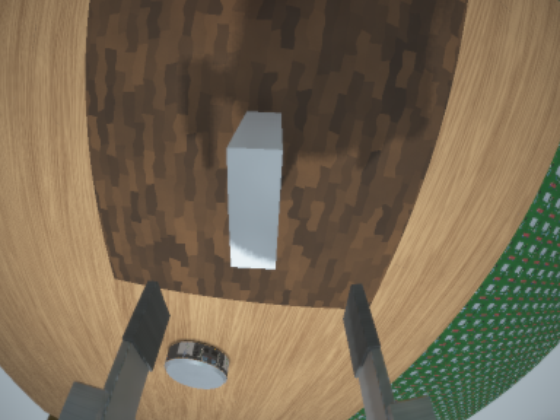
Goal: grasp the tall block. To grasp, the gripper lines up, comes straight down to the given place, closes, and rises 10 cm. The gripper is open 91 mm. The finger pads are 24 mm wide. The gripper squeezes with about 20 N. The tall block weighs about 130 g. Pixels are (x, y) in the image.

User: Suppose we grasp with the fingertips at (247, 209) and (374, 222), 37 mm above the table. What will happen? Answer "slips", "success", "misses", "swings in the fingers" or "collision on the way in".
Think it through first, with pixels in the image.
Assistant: Way in: a finger hits the tall block at (239, 235).
Answer: collision on the way in
